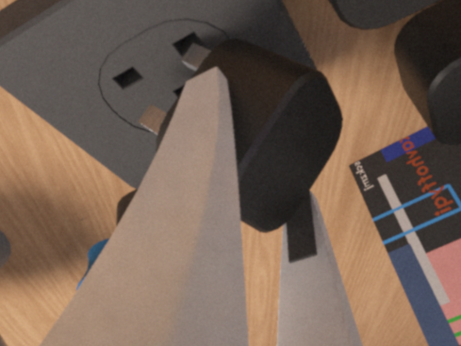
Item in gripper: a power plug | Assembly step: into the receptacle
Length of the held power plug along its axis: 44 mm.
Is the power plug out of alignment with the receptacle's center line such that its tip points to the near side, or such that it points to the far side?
far side
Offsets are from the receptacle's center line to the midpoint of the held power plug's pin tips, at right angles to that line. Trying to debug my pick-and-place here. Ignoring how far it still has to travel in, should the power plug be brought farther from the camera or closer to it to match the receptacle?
Closer
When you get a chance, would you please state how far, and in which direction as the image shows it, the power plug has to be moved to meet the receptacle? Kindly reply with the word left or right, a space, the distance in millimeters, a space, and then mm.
left 2 mm
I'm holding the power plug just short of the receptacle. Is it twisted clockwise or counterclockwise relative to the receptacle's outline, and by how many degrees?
Counterclockwise, 4 degrees.
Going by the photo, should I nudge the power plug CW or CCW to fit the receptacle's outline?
Nudge it 4° CW.
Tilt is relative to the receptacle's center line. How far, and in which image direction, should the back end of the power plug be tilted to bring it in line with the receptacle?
38° to the left
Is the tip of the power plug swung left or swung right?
It's swung left.
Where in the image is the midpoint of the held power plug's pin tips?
[184, 99]
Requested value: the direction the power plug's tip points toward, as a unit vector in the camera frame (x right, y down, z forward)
[-0.75, -0.42, 0.50]
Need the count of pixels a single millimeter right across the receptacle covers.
3.2
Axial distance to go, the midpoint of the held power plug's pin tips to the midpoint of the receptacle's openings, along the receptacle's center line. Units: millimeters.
7 mm
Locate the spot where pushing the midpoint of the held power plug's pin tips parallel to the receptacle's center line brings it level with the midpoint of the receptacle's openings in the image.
[182, 85]
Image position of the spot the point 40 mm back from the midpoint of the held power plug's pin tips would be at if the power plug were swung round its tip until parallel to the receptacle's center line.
[198, 200]
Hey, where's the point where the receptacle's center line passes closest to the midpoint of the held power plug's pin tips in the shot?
[177, 96]
